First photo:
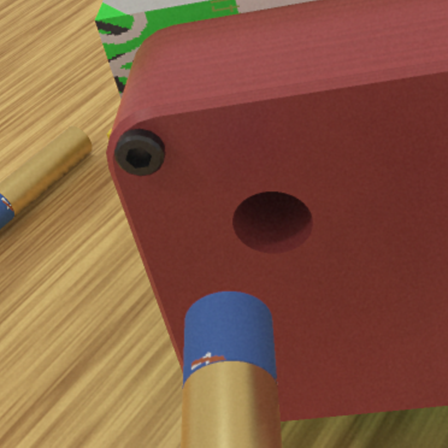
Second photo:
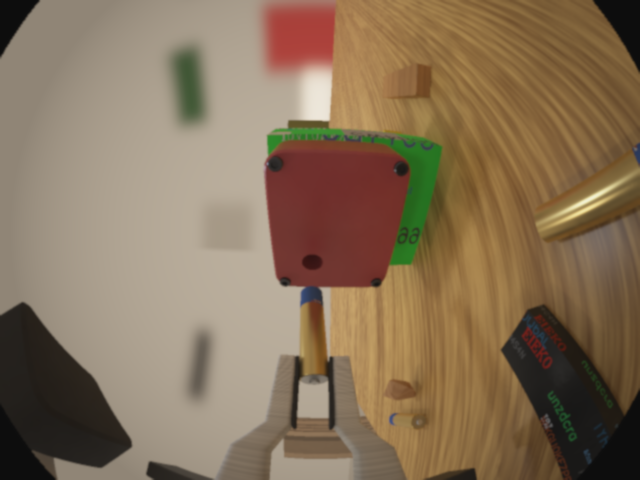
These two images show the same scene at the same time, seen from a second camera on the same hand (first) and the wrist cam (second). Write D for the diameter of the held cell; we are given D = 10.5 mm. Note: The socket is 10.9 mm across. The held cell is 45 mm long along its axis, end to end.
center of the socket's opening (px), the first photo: (272, 223)
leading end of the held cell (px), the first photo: (228, 319)
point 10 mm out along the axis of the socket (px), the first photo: (271, 275)
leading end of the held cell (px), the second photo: (311, 293)
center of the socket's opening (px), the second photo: (312, 262)
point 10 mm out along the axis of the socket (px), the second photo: (311, 276)
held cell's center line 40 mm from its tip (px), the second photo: (314, 370)
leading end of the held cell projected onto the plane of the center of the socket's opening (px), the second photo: (312, 269)
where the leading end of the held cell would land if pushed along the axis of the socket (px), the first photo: (235, 228)
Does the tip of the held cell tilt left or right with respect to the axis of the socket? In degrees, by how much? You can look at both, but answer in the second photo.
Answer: left, 3 degrees
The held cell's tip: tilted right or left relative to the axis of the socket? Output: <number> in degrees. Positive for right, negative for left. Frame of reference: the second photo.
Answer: -3
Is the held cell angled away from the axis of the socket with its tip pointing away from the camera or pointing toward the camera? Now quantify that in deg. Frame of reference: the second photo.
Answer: away, 4 degrees
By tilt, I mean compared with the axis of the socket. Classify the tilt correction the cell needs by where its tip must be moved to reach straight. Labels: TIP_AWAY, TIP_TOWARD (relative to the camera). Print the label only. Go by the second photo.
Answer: TIP_TOWARD
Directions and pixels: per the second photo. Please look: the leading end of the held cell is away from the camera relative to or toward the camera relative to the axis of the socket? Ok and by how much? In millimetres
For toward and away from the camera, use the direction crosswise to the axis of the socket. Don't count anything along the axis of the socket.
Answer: away, 5.1 mm
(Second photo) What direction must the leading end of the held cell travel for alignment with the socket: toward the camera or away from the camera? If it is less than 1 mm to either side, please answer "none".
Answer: toward
